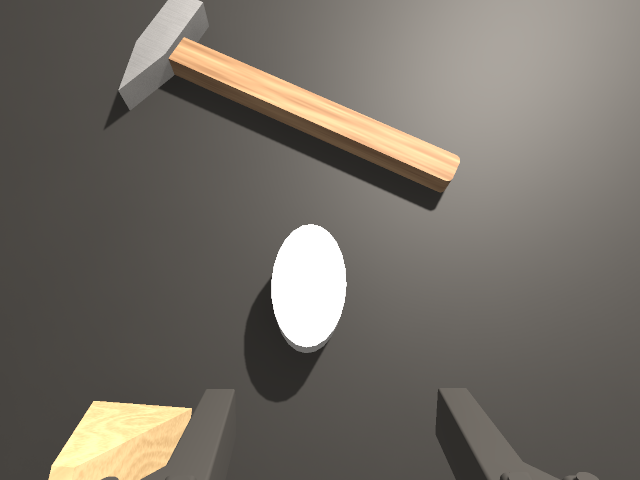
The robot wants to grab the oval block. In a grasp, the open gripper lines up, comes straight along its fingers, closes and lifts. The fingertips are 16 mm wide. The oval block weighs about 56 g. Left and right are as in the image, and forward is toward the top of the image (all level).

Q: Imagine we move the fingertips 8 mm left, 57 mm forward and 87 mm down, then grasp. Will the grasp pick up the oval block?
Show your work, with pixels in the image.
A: Open fingertips: (249, 294) and (370, 294)
Their height above the table: 36 mm
Way in: clear.
Between the pads: nothing. They close 4 mm short of it.
Answer: No.
